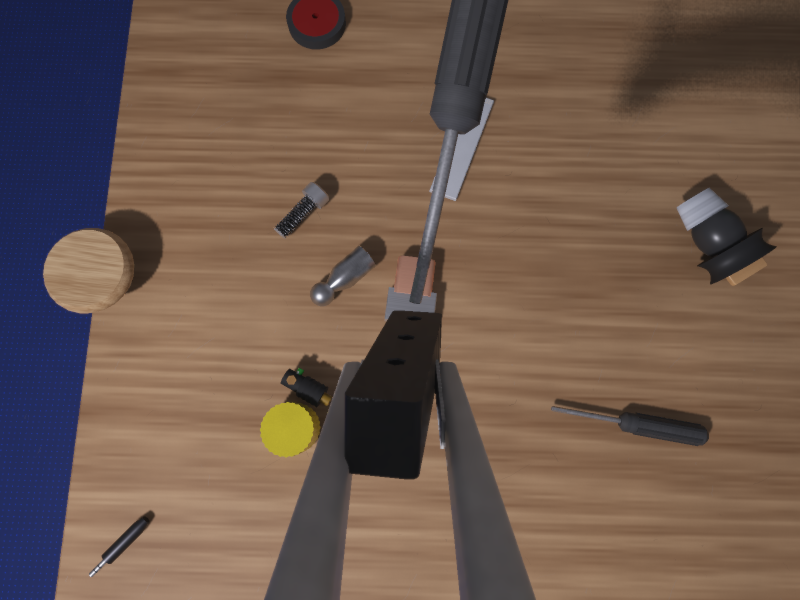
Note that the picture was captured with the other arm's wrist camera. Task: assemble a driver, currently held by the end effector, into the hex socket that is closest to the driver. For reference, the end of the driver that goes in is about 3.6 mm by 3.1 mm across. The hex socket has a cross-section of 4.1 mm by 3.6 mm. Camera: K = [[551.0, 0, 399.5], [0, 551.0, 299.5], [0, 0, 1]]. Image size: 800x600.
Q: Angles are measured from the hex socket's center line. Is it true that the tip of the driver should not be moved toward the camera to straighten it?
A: Yes

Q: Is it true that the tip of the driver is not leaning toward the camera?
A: No

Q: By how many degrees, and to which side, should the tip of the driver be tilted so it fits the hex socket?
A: 10° to the right

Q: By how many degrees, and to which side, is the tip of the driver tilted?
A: 10° to the left

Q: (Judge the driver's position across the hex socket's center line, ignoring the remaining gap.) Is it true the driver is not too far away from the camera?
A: Yes
